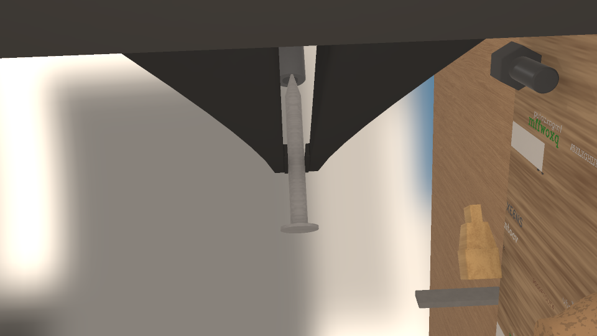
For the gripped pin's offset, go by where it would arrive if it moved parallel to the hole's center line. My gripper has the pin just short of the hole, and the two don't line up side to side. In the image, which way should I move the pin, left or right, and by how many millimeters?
Left, 1 mm
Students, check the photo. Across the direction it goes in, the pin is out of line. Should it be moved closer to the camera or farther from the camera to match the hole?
Farther
